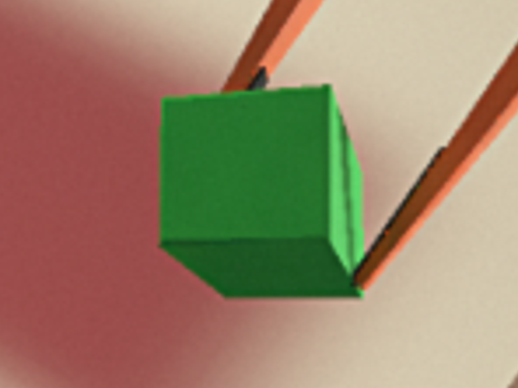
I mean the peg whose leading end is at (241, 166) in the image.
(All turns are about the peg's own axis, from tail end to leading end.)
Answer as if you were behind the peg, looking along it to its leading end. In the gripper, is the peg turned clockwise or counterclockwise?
clockwise
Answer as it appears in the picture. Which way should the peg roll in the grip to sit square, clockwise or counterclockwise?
clockwise
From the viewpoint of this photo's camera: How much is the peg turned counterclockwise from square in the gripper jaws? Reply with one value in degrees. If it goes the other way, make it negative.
31.1
